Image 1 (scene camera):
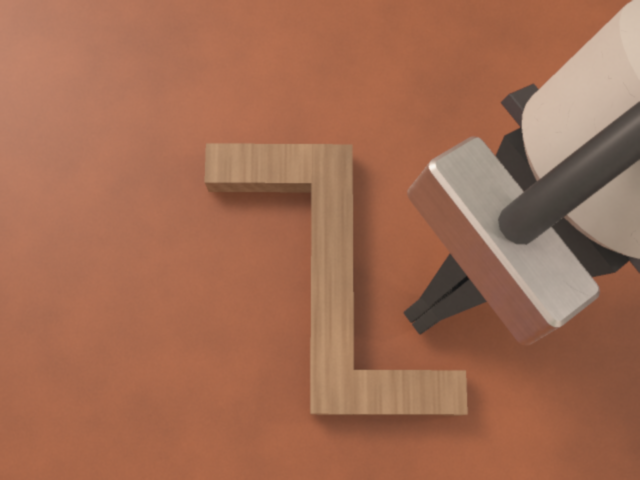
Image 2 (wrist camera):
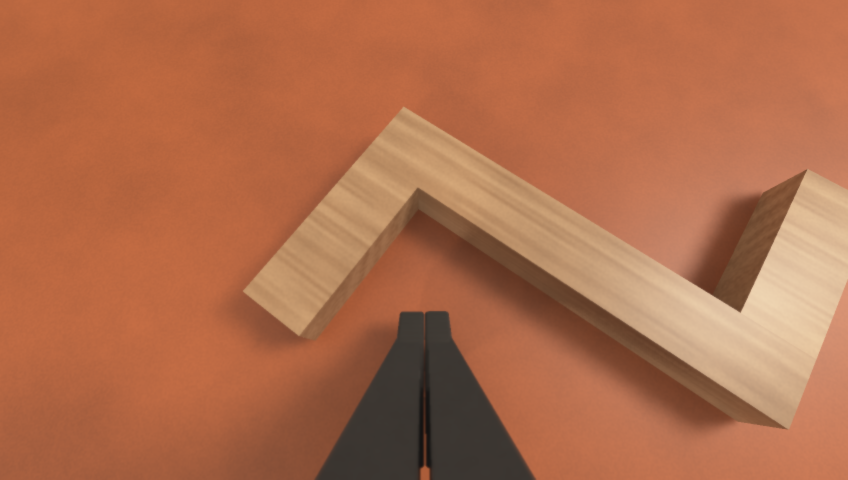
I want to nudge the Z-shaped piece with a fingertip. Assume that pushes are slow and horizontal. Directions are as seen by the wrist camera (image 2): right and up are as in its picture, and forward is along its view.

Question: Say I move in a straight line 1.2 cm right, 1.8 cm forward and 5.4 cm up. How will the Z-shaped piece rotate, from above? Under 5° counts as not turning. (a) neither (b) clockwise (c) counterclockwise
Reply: b
